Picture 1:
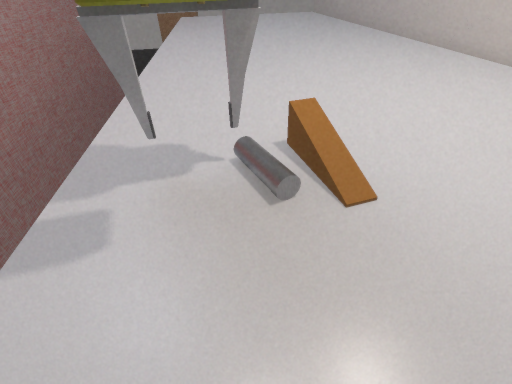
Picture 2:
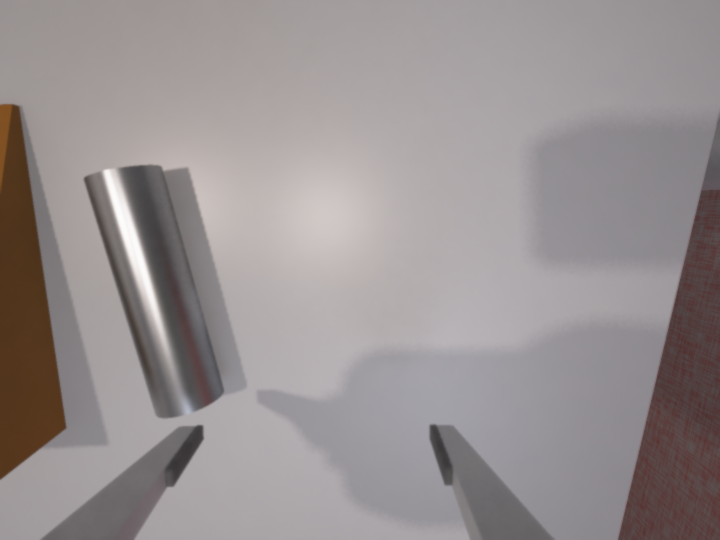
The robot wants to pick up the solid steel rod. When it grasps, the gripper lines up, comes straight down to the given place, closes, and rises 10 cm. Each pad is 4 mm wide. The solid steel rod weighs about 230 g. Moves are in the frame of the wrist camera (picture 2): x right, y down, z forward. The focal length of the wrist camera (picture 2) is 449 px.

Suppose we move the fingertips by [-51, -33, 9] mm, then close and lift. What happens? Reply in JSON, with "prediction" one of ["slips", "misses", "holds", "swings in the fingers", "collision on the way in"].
{"prediction": "slips"}

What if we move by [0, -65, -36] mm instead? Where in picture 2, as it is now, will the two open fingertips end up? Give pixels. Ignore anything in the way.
[141, 176] and [456, 178]
